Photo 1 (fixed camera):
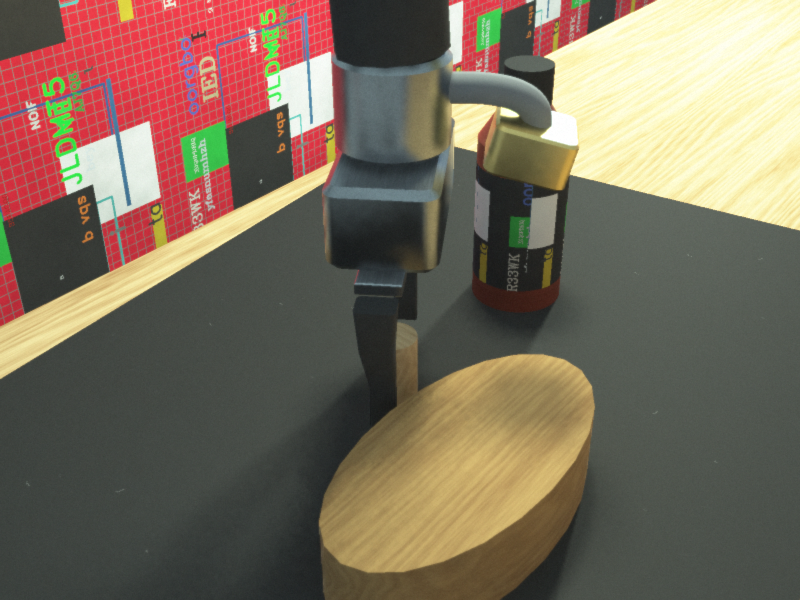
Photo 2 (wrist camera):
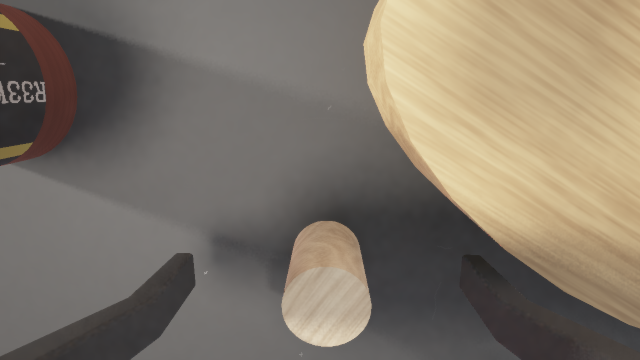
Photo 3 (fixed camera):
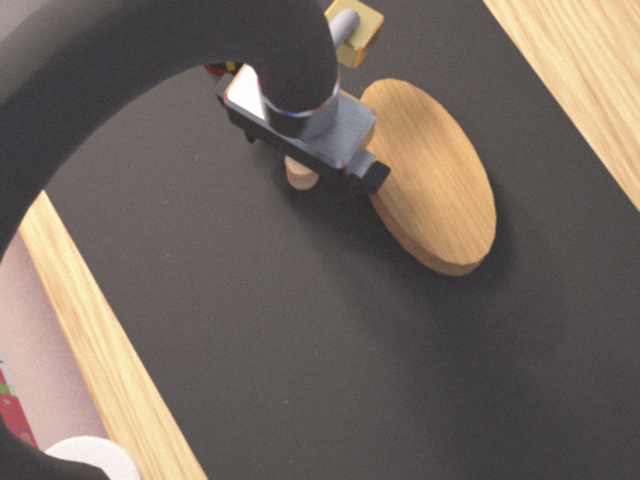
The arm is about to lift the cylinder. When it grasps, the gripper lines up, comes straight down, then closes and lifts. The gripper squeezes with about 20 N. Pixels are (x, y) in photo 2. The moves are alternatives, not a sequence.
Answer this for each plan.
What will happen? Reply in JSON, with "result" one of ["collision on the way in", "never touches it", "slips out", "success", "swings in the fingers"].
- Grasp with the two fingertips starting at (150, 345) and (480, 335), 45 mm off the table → {"result": "never touches it"}
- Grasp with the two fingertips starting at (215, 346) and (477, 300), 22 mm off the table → {"result": "slips out"}
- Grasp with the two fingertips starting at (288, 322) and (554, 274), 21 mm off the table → {"result": "collision on the way in"}
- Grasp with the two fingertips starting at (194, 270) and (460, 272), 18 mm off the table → {"result": "success"}
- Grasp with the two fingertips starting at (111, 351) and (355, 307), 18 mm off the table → {"result": "collision on the way in"}
